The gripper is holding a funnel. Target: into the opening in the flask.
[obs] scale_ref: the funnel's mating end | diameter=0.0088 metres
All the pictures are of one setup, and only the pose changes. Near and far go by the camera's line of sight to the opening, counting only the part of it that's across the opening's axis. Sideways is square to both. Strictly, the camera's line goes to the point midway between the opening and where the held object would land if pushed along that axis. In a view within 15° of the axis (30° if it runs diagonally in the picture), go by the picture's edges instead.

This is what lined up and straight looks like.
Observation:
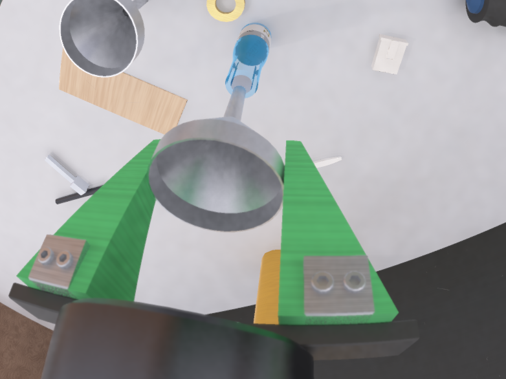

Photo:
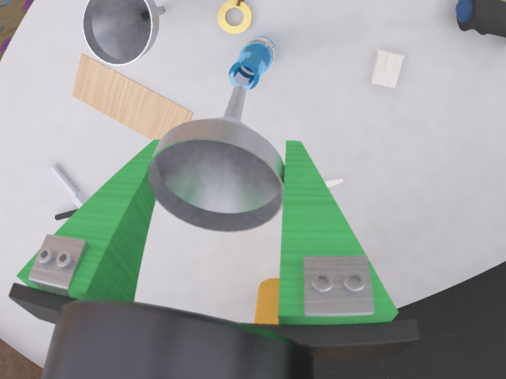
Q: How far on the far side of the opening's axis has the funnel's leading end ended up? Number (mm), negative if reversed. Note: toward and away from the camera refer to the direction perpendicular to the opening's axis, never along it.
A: 1.3

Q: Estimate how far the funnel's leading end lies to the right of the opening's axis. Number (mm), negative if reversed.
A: 2.5

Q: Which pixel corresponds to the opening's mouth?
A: (243, 76)

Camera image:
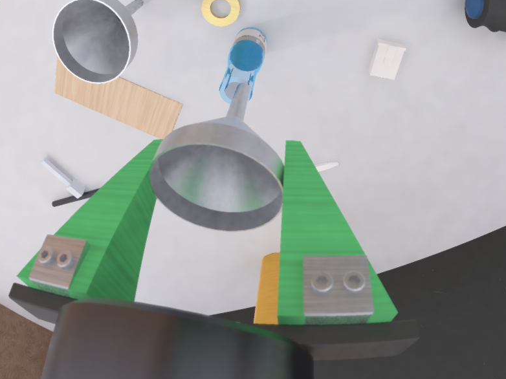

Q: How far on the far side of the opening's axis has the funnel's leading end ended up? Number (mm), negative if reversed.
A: -4.9

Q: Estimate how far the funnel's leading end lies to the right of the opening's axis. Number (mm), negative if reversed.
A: 3.6

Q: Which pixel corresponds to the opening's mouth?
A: (235, 91)
